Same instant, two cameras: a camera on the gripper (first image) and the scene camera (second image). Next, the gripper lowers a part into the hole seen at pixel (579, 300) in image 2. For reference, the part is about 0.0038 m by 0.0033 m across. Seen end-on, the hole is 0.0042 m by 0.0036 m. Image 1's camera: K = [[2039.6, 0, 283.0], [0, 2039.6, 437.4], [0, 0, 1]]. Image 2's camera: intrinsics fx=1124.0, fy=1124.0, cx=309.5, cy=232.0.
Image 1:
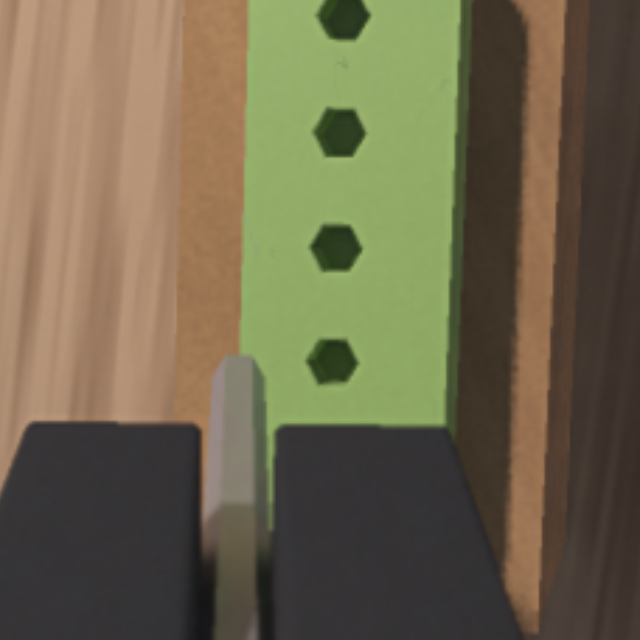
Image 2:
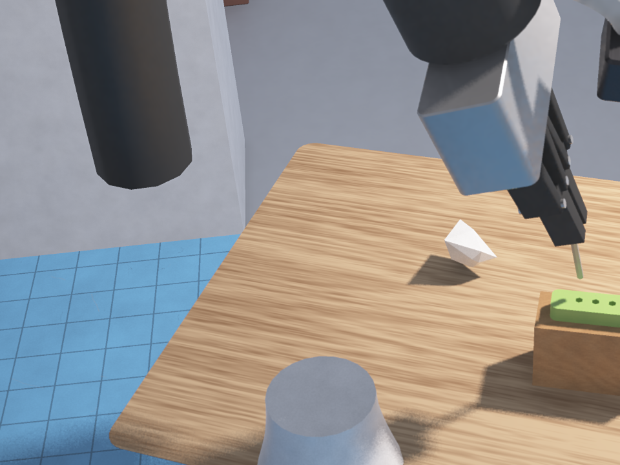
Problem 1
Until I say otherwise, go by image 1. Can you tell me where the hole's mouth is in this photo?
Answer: [332, 363]

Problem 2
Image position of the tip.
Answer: [238, 376]

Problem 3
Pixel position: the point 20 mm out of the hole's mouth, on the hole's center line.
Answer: [285, 386]

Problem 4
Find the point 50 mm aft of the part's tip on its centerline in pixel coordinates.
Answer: [236, 619]

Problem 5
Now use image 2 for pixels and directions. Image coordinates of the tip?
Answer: [580, 277]

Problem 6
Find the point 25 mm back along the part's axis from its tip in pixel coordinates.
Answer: [574, 247]

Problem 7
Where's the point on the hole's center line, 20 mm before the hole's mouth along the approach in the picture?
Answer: [580, 272]

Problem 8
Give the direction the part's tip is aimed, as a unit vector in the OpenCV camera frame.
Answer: [0.29, 0.65, 0.70]

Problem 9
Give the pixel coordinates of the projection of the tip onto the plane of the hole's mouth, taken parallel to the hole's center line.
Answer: [579, 294]

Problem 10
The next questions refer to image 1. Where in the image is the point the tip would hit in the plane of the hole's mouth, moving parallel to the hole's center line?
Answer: [271, 363]

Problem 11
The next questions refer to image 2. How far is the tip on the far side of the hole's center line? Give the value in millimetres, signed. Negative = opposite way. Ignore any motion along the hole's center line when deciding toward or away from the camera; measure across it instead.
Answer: 5

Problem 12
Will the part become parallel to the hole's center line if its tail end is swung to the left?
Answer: No

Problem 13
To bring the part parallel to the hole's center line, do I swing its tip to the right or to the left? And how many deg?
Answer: Left, 9°

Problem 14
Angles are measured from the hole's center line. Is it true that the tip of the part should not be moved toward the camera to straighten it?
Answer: No

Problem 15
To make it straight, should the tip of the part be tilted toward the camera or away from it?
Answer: The tip should be tilted 12° toward the camera.
